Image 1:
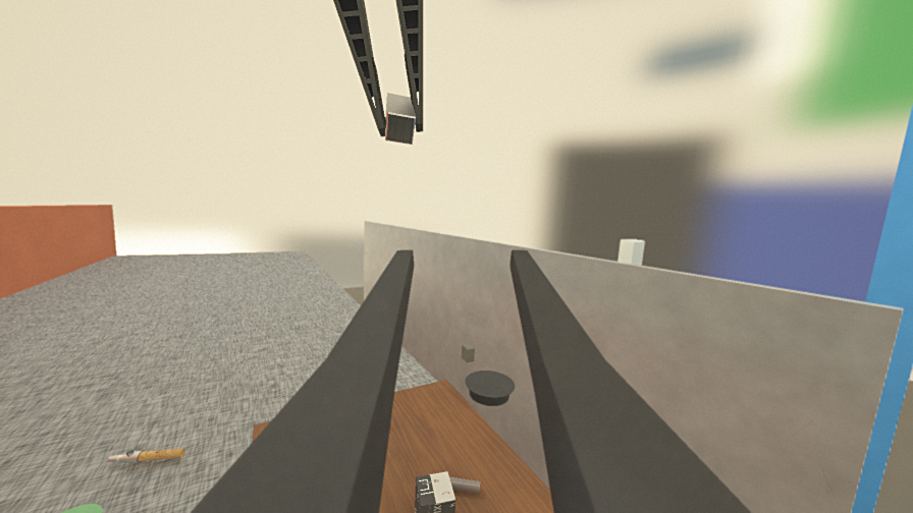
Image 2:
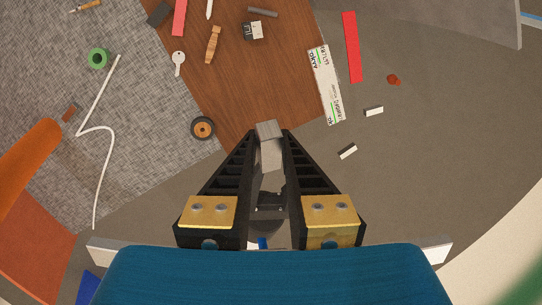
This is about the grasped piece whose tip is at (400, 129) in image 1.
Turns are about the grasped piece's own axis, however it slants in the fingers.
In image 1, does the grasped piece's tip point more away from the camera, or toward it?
Toward
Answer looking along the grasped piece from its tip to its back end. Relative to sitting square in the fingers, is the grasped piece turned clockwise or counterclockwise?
Clockwise
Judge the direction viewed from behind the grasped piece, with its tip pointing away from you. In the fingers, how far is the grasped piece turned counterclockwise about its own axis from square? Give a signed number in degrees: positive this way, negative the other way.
16.5
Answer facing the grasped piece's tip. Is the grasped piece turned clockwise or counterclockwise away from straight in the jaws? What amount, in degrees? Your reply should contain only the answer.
Clockwise, 16.5°
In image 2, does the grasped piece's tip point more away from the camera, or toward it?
Away
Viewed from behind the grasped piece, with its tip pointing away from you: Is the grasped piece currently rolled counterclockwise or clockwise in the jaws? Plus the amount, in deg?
Counterclockwise, 16.5°
